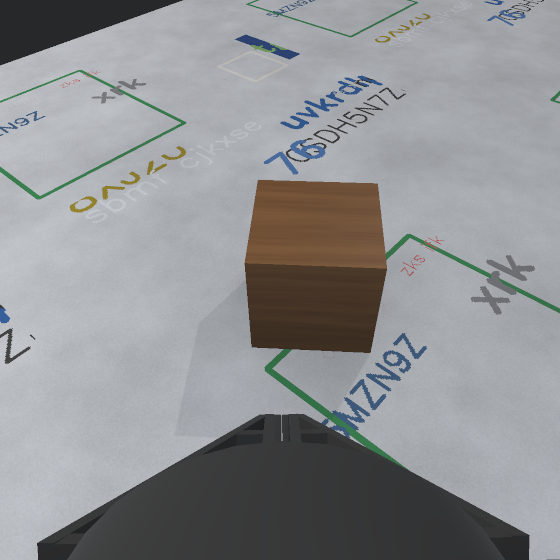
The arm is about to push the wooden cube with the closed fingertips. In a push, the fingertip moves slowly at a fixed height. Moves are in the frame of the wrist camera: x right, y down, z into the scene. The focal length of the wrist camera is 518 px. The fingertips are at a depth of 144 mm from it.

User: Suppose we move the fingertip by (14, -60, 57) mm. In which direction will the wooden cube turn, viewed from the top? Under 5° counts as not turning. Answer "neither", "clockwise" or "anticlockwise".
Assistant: neither
